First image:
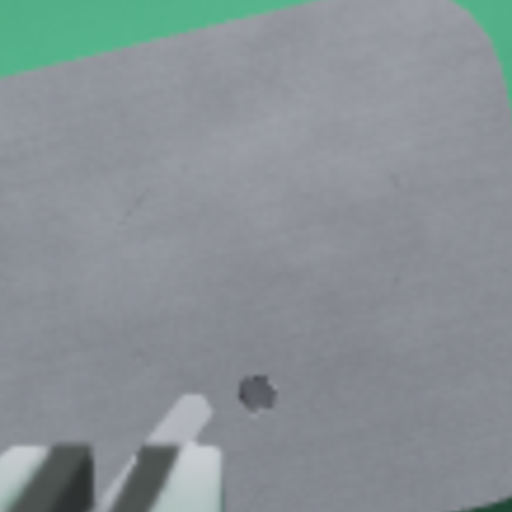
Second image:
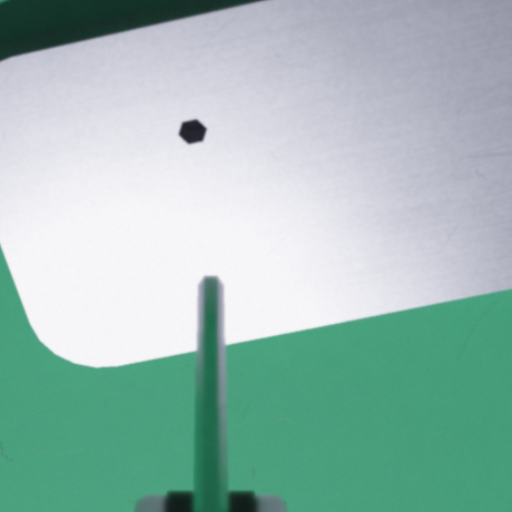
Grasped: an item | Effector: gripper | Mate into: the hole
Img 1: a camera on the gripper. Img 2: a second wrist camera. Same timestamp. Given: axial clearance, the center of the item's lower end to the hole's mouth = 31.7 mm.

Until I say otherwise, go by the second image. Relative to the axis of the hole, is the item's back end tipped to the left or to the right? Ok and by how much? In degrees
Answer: 0°

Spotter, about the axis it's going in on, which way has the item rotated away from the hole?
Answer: Clockwise

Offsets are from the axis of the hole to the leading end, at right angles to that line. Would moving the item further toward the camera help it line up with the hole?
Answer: Yes
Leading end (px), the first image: (193, 411)
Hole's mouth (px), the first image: (257, 395)
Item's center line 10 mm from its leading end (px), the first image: (177, 433)
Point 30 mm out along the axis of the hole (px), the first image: (225, 453)
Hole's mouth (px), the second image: (192, 131)
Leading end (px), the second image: (210, 284)
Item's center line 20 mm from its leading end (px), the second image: (210, 391)
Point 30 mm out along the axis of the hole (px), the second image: (190, 248)
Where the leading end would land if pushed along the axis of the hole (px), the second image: (210, 157)
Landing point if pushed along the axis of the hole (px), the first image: (232, 356)

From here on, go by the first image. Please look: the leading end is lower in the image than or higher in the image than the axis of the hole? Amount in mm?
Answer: 4 mm higher

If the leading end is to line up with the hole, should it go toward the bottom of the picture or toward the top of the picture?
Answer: Down

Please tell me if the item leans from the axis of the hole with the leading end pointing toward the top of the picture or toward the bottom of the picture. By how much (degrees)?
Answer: 0°
